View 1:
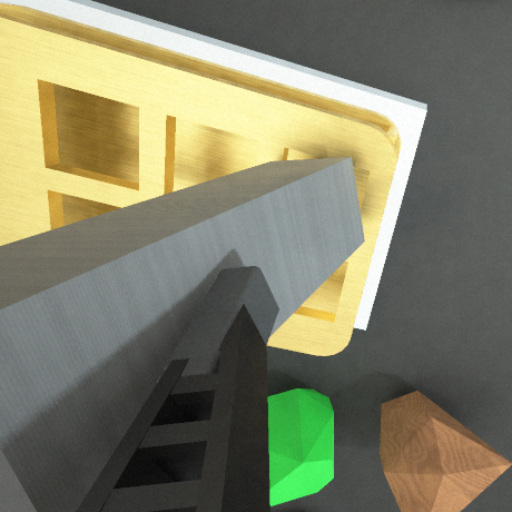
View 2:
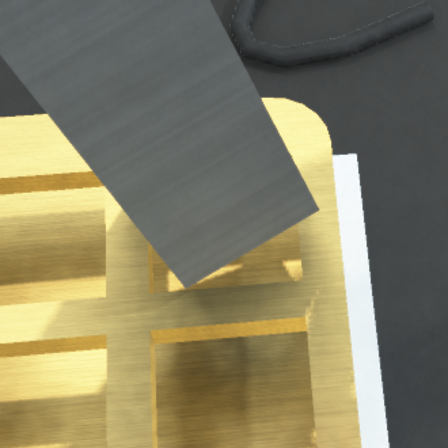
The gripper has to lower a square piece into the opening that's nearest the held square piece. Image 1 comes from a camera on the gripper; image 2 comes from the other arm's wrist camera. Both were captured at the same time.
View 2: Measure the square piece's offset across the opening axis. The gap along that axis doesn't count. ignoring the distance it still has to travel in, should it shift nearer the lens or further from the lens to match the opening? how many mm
nearer the lens, 2 mm

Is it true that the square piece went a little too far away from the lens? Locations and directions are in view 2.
Yes

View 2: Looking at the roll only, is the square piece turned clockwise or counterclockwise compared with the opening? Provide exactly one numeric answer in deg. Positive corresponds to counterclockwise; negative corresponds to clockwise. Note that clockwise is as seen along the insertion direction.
22

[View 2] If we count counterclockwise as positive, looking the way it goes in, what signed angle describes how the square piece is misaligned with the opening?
22°

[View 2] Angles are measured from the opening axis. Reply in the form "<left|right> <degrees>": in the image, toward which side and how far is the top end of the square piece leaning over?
left 13

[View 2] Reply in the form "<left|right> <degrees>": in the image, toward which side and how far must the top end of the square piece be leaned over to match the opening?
right 13

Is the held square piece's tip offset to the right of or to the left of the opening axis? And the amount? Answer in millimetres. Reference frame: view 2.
Right, 1 mm

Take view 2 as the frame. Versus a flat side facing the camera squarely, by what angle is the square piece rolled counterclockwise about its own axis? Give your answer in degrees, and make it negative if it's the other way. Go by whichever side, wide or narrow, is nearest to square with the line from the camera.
-2
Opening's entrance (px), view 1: (320, 198)
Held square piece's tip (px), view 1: (318, 201)
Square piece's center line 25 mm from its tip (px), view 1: (284, 221)
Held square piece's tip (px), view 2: (221, 195)
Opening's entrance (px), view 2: (222, 222)
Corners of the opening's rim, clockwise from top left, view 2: (146, 166), (292, 155), (302, 280), (148, 293)
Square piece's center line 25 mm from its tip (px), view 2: (181, 133)
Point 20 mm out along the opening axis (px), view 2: (212, 173)
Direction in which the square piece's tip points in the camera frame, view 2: [0.20, 0.40, 0.89]
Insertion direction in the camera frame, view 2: [-0.03, 0.43, 0.90]
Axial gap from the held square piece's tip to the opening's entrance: 8 mm
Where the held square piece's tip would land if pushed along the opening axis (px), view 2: (226, 215)
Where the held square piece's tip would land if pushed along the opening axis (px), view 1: (323, 194)
